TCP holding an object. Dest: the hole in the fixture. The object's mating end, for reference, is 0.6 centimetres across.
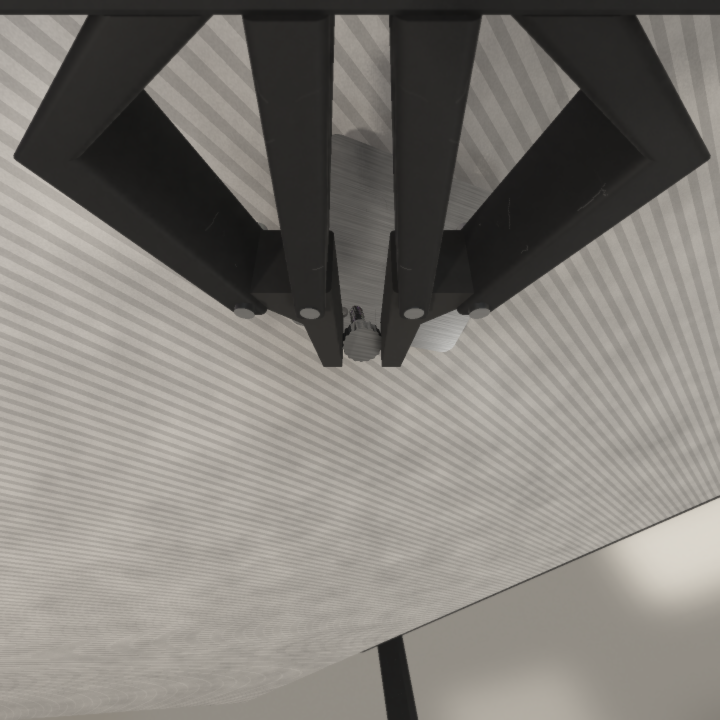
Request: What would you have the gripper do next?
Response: Move the object 6 mm left and 14 mm away from the camera. Then guide it straight in.
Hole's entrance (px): (342,312)
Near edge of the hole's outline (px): (340,306)
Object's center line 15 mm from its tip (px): (359,329)
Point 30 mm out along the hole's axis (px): (348,344)
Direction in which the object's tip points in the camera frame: [-0.11, -0.59, 0.80]
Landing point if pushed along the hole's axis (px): (348,285)
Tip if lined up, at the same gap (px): (347,341)
